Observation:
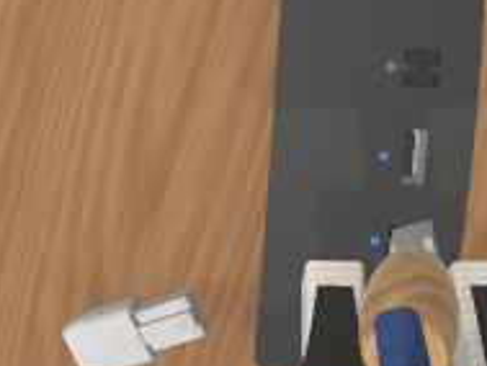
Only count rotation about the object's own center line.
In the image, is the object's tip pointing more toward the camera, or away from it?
Away
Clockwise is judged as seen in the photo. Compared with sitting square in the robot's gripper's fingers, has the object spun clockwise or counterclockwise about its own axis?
Counterclockwise
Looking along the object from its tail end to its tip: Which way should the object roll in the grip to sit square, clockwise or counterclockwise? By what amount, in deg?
19.8 deg clockwise
